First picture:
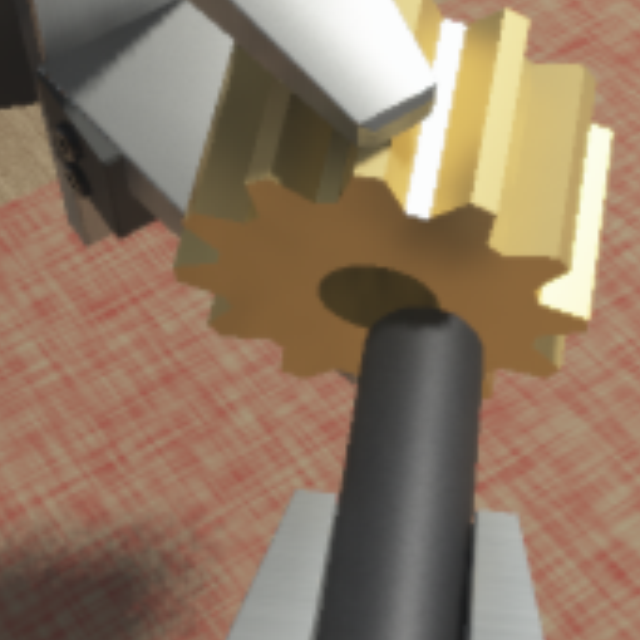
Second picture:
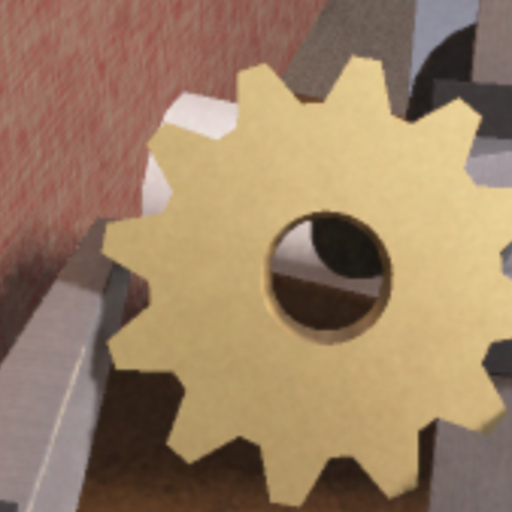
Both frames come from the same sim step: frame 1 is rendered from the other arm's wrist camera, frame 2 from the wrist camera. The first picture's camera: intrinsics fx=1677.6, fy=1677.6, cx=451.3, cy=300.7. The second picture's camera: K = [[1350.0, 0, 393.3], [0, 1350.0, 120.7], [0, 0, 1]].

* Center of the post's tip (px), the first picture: (423, 354)
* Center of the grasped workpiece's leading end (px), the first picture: (378, 299)
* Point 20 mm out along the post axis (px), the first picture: (437, 235)
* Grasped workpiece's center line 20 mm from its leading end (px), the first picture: (410, 141)
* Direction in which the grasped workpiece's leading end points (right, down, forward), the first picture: [-0.15, 0.84, -0.52]
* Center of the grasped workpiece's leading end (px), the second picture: (327, 274)
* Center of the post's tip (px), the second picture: (356, 228)
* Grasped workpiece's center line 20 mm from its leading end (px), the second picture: (326, 277)
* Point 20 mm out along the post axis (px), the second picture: (288, 228)
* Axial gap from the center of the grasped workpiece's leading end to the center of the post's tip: 7.8 mm
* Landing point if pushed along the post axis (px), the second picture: (352, 272)
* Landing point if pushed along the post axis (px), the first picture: (371, 348)
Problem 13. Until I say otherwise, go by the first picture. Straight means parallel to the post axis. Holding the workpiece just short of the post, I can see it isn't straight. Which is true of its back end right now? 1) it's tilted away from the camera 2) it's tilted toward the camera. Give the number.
2
